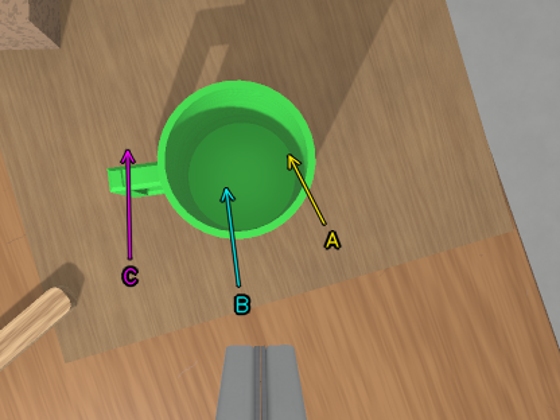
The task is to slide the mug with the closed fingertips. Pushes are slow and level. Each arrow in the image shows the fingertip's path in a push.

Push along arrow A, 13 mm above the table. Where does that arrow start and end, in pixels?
From (324, 223) to (289, 156)

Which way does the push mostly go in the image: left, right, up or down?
up

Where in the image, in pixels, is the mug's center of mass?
(229, 172)

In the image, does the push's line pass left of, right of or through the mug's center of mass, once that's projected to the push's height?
Right of it

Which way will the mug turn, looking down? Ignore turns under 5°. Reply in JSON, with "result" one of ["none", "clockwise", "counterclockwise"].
{"result": "counterclockwise"}
